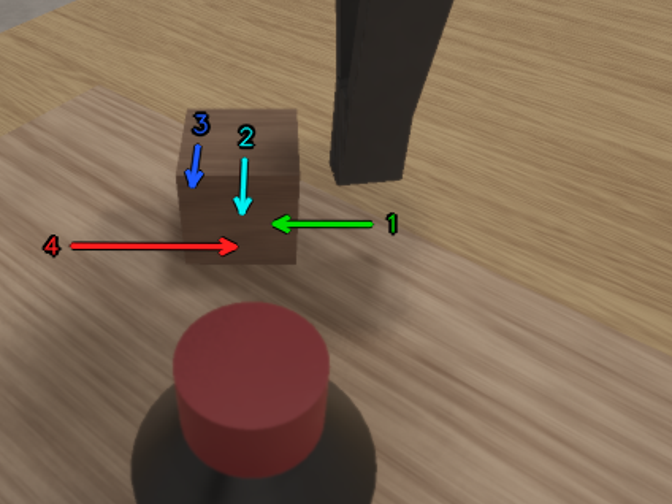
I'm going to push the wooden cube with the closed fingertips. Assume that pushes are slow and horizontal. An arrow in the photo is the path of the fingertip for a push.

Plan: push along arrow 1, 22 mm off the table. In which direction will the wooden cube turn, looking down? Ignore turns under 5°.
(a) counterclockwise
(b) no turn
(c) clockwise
c

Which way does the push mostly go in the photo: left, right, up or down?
left
